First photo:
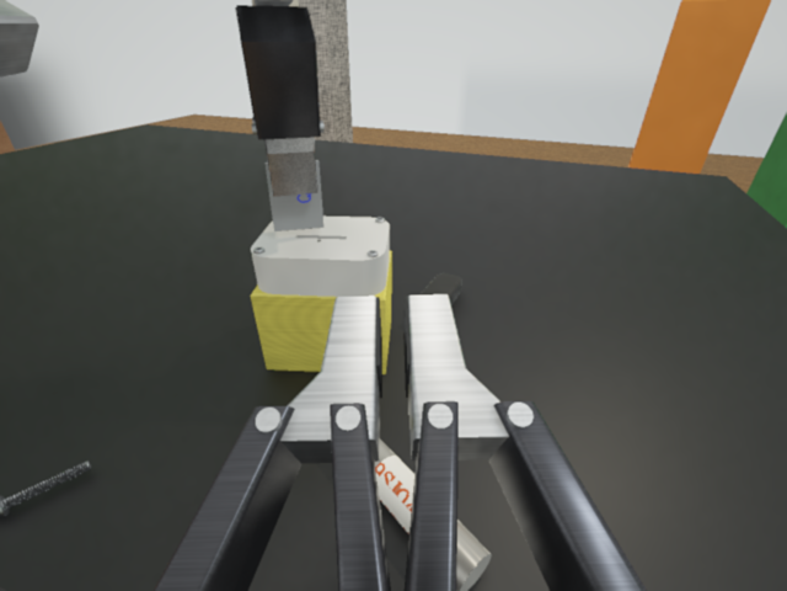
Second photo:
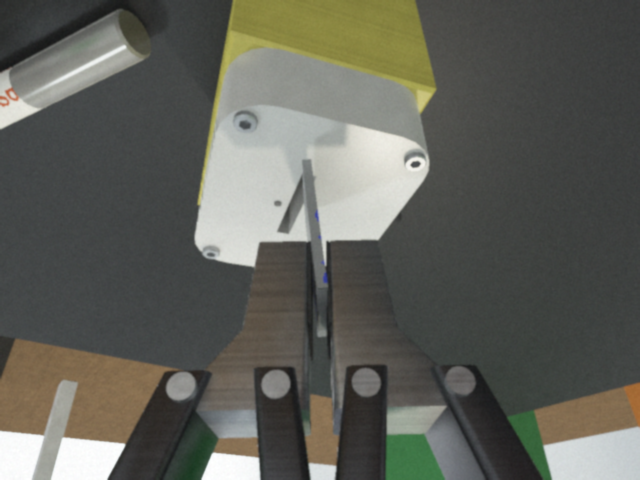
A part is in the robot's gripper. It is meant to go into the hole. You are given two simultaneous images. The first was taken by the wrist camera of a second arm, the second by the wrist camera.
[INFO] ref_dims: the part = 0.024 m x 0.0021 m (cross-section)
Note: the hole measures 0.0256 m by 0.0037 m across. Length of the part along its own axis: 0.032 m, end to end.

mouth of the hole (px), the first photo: [321, 237]
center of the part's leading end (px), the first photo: [299, 229]
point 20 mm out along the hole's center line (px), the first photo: [317, 198]
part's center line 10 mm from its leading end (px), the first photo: [297, 209]
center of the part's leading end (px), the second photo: [307, 192]
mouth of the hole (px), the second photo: [295, 206]
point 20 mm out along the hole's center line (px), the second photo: [294, 272]
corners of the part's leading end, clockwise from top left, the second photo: [301, 159], [311, 158], [313, 221], [305, 221]
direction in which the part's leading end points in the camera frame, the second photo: [-0.11, -0.83, 0.54]
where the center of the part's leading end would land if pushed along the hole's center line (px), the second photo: [307, 181]
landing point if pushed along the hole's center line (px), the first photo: [300, 236]

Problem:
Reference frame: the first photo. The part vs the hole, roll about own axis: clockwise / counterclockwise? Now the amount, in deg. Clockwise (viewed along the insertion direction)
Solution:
19° counterclockwise

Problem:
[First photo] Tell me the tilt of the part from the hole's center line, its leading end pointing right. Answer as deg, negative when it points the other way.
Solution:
-1

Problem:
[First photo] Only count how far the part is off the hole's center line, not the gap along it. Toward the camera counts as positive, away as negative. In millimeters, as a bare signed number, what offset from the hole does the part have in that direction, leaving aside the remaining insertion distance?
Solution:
-3.1

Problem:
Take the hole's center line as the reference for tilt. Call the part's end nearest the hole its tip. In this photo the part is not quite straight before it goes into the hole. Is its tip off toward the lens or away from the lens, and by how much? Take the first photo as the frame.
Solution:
Toward the lens, 5°

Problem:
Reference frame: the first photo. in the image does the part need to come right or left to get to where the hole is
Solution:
right
